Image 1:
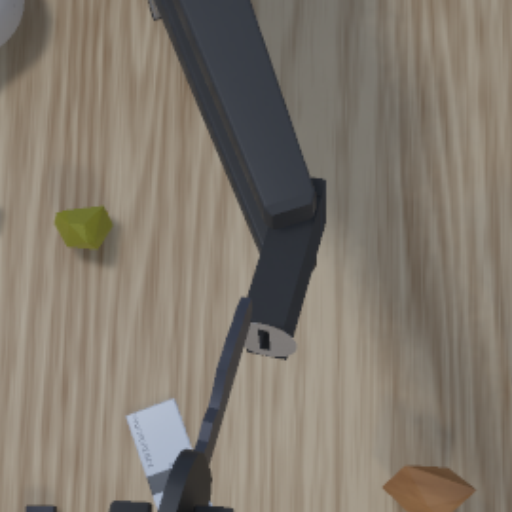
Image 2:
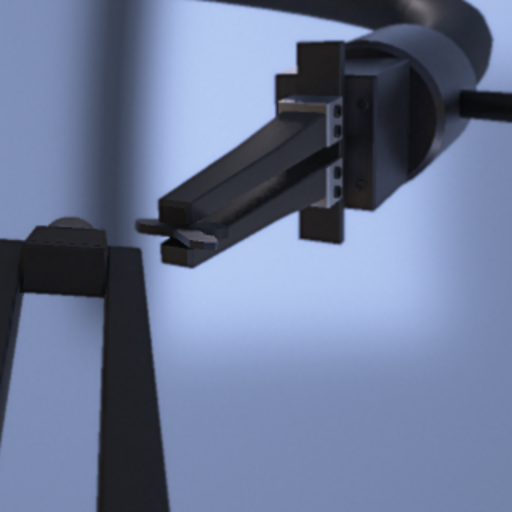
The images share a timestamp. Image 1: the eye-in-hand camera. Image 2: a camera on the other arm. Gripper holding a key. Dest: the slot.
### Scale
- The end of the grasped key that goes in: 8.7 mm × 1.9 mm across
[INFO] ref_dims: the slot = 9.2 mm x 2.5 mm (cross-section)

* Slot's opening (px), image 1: (264, 340)
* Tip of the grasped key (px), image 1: (247, 300)
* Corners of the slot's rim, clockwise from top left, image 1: (257, 328), (268, 331), (270, 350), (260, 348)
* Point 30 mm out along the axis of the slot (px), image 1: (227, 464)
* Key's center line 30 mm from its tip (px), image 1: (202, 451)
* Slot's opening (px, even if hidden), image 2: (69, 247)
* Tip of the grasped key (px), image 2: (209, 246)
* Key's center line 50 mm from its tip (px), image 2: (178, 226)
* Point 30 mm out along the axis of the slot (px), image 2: (73, 234)
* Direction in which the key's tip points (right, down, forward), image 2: [0.03, 0.03, -1.00]
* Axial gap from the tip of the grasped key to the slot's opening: 10 mm
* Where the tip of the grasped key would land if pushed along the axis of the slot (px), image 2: (215, 251)
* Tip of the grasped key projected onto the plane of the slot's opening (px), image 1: (261, 255)

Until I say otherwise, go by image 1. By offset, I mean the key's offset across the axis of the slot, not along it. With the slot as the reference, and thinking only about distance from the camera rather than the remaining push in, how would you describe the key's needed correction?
Further from the camera

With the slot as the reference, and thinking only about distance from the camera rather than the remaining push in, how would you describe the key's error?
Closer to the camera than the target

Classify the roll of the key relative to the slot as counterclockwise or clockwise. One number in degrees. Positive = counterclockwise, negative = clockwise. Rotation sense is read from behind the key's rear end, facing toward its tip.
-0.4

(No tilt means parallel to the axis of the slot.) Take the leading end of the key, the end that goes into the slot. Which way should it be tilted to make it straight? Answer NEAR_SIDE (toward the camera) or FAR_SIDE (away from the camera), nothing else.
FAR_SIDE

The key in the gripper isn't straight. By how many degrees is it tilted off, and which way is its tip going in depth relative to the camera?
2.9°, tip toward the camera

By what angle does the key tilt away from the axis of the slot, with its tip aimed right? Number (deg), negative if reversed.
-0.6

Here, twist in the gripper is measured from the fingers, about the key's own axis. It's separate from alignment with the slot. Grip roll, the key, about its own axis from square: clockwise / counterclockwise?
Counterclockwise

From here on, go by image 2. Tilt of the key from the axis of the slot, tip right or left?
Right

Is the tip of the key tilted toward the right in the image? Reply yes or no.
yes

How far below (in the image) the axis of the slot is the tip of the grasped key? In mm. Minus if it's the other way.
1
